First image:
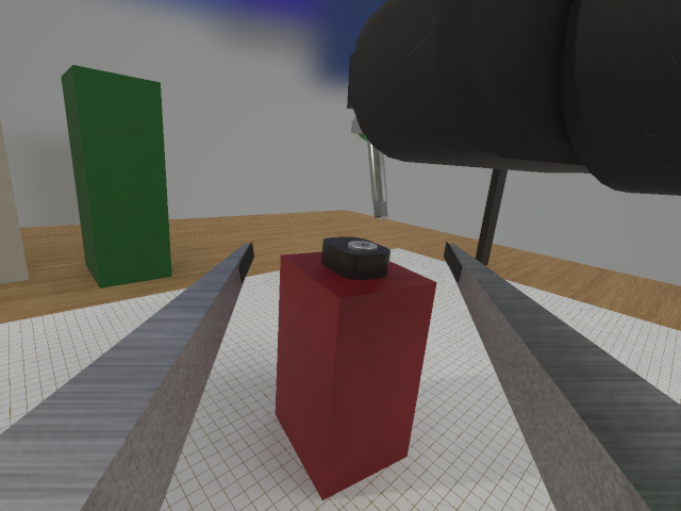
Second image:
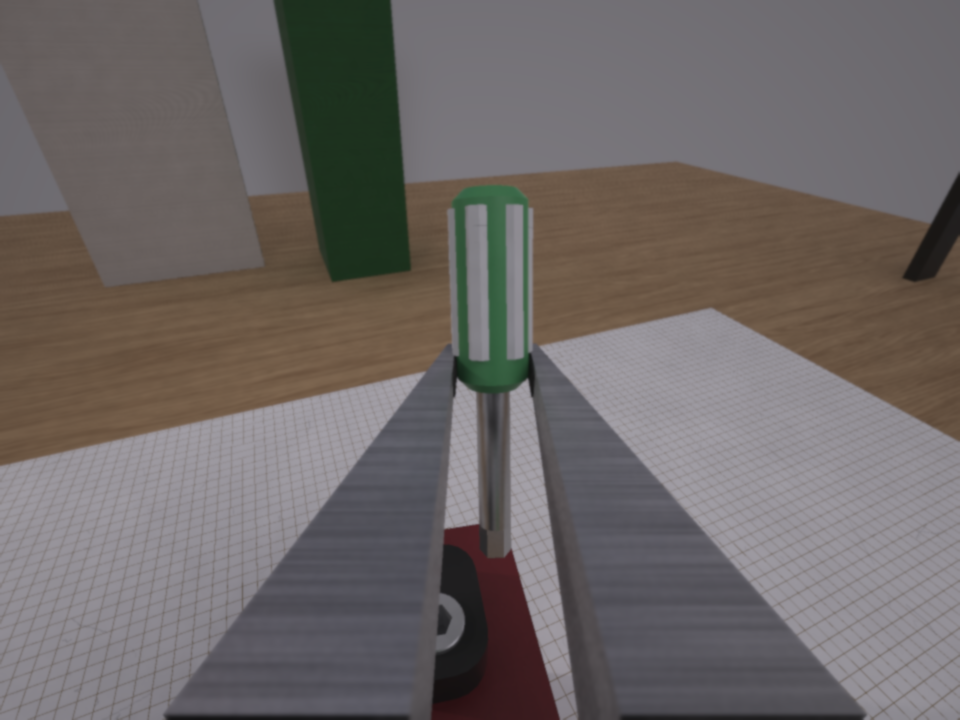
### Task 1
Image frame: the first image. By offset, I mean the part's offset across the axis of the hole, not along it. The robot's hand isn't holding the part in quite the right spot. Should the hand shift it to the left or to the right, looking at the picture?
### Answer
It should shift it to the left.

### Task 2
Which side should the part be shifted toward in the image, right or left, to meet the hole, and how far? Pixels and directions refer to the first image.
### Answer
Left, 9.7 mm

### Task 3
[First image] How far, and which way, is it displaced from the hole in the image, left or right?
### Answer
9.7 mm right

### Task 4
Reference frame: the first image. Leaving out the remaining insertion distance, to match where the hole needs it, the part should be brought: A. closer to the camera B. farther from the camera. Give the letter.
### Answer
A

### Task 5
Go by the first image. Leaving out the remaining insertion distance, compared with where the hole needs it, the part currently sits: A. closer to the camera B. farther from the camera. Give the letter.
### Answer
B

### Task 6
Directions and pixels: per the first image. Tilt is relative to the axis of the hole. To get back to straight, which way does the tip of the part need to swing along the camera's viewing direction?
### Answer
Away from the camera

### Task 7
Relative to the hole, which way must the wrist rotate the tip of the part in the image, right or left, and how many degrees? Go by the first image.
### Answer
Left, 11 degrees

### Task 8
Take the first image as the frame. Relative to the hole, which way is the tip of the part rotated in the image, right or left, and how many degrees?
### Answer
Right, 11 degrees

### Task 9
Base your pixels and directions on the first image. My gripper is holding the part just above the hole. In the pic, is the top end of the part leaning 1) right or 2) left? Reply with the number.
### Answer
2
